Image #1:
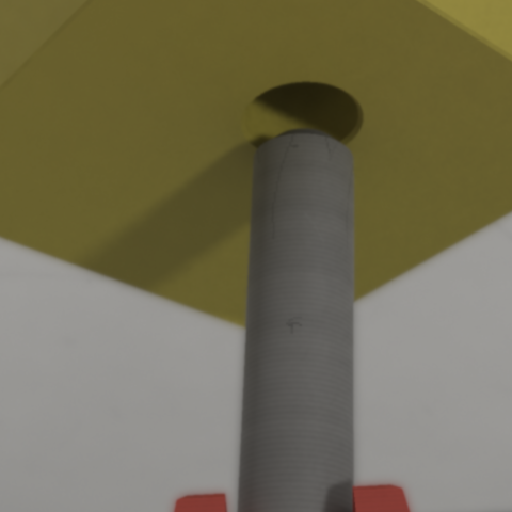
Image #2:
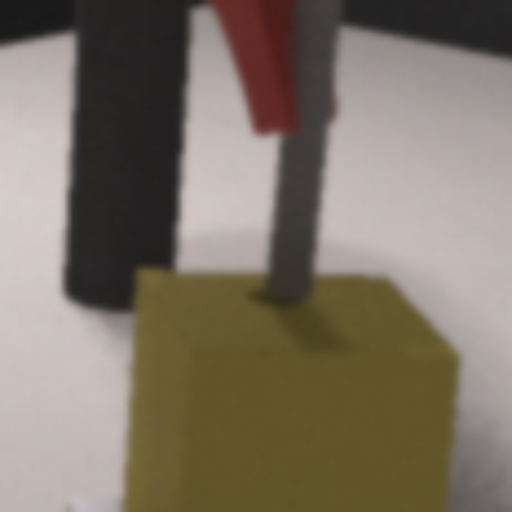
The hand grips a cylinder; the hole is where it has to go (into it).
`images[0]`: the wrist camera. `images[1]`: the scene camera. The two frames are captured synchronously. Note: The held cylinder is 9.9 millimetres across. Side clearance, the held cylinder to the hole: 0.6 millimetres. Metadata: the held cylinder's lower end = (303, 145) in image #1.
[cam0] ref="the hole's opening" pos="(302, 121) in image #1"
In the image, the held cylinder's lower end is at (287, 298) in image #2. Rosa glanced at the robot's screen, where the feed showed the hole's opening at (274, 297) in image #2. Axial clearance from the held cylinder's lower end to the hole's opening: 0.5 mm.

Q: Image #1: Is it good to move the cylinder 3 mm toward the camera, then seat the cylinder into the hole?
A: Not yet. Tilt the cylinder's back end 5° right and 4° toward the camera, pivoting on its tip. Then make that move, and guide it straight in.
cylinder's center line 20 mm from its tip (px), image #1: (299, 331)
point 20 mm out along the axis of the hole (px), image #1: (315, 300)
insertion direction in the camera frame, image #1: [-0.04, -0.82, 0.57]
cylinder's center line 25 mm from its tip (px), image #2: (299, 187)
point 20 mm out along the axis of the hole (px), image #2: (281, 205)
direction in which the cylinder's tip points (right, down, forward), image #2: [-0.05, 0.96, 0.28]
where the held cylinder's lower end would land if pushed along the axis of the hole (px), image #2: (287, 301)
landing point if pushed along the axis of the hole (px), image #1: (303, 141)
